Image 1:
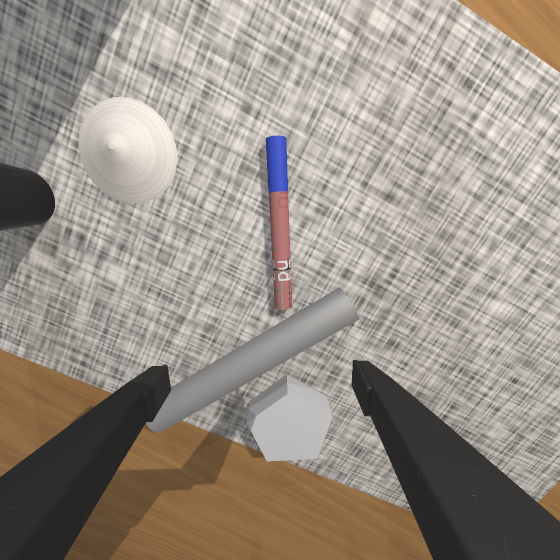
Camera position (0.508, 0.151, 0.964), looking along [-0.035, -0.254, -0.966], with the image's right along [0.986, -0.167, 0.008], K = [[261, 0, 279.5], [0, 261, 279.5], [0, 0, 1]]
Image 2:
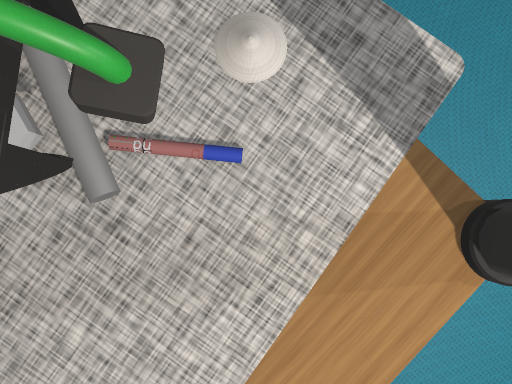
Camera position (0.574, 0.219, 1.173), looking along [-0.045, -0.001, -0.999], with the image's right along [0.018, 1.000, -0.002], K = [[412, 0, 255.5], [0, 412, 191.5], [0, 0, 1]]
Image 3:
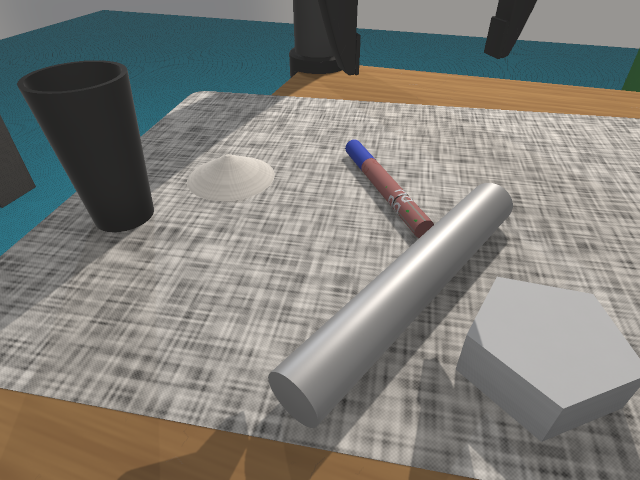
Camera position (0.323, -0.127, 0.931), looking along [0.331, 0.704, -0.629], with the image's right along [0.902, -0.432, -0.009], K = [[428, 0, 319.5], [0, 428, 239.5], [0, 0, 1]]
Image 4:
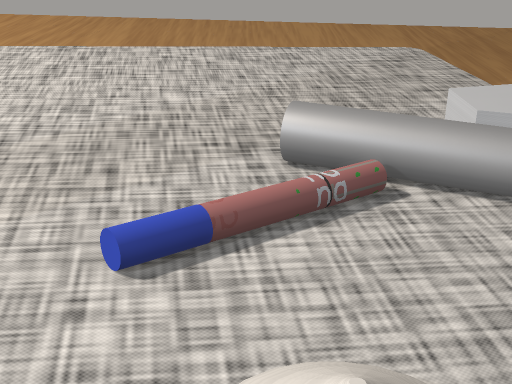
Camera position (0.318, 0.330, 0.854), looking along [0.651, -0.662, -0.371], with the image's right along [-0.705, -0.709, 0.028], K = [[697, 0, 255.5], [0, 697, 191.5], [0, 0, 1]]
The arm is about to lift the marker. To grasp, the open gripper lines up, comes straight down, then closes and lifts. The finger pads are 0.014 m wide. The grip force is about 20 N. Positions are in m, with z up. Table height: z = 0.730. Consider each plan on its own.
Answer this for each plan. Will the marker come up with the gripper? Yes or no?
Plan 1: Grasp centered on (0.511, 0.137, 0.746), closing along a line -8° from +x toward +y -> No
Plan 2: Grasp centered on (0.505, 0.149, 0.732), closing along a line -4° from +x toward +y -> Yes
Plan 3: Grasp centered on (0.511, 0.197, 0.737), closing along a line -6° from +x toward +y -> Yes
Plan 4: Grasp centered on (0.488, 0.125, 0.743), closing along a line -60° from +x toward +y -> No
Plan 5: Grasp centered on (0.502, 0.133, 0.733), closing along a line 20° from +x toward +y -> Yes
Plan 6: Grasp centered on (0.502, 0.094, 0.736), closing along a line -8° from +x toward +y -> Yes
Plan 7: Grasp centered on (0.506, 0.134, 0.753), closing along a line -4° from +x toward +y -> No
